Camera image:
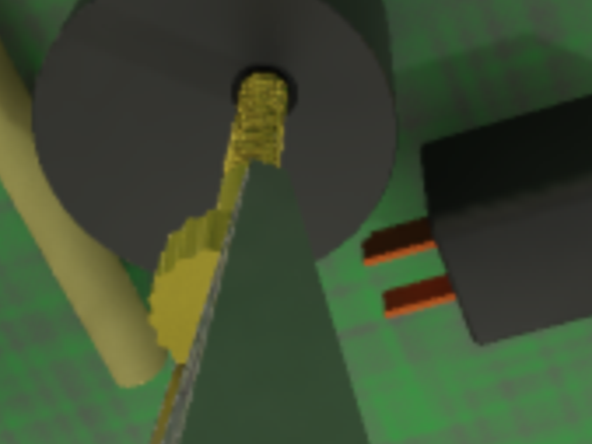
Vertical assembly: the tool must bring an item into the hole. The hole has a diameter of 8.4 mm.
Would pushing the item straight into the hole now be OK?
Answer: Yes. It's lined up and straight, so push it straight in.
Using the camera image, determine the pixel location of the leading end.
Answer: (263, 93)
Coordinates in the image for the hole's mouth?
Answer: (264, 92)
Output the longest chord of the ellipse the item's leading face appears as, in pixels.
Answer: 46 px
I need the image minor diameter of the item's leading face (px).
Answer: 41 px
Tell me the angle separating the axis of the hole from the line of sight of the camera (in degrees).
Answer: 29°
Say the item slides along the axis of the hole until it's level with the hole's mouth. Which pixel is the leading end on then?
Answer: (263, 92)
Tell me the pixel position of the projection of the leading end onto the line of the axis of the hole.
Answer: (264, 93)
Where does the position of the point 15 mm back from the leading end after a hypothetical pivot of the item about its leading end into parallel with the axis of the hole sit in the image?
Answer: (256, 141)
